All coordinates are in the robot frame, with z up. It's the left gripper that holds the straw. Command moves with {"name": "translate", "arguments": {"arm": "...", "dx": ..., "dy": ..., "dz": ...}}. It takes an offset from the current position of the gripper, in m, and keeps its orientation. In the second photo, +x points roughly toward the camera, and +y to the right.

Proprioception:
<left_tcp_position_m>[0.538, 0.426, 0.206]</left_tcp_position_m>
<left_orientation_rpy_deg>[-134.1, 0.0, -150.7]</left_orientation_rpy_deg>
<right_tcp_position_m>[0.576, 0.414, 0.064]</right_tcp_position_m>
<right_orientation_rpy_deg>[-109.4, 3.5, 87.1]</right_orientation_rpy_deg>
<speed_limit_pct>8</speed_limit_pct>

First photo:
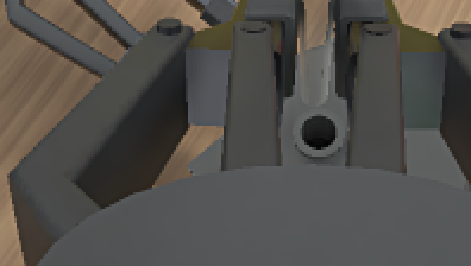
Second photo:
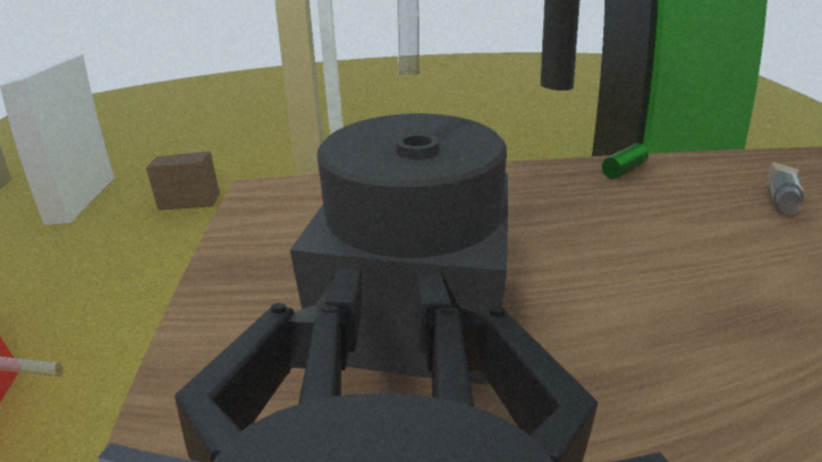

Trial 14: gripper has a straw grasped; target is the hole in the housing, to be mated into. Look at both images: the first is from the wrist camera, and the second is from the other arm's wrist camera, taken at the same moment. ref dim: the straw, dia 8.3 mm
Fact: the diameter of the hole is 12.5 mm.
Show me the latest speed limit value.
8%

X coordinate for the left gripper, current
0.538 m

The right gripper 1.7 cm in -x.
{"name": "translate", "arguments": {"arm": "right", "dx": -0.017, "dy": 0.000, "dz": 0.000}}
